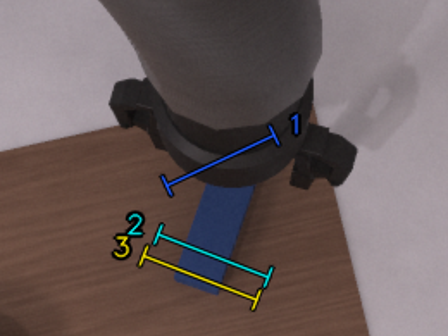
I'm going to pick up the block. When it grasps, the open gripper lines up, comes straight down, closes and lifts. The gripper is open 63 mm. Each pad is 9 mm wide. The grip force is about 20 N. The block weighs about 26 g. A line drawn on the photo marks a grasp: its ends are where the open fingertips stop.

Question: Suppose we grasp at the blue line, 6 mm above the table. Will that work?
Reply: No.
